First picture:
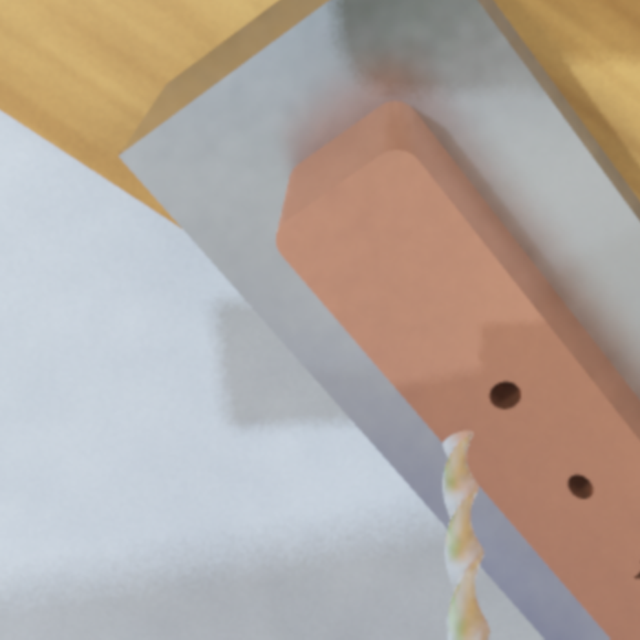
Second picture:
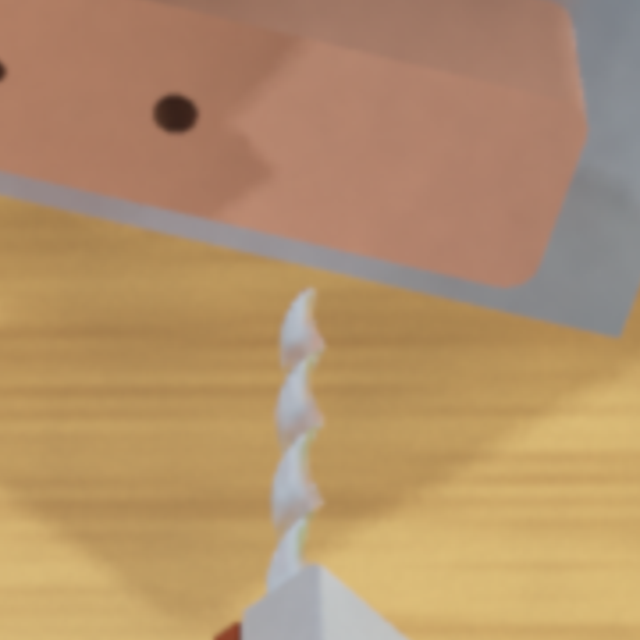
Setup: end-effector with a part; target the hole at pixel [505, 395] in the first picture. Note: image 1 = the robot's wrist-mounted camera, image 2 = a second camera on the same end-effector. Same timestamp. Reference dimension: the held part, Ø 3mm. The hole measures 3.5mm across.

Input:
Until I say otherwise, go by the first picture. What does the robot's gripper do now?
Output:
Move the part 5 mm right and 10 mm farther from the camera. Then guide it straight in.
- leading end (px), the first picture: (458, 439)
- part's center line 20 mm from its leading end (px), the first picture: (467, 614)
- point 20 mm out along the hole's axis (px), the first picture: (529, 522)
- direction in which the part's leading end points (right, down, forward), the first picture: [0.02, -0.30, 0.95]
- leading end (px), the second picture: (303, 304)
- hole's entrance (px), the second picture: (175, 114)
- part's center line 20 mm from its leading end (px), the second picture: (296, 504)
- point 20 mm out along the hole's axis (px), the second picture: (145, 270)
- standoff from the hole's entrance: 20 mm
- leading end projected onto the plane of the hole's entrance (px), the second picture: (315, 146)
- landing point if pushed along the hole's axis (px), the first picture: (445, 324)

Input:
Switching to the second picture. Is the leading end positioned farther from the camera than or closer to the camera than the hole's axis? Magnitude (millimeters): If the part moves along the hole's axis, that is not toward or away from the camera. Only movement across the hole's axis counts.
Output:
farther, 1 mm

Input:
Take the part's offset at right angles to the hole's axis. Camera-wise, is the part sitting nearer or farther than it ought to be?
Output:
farther
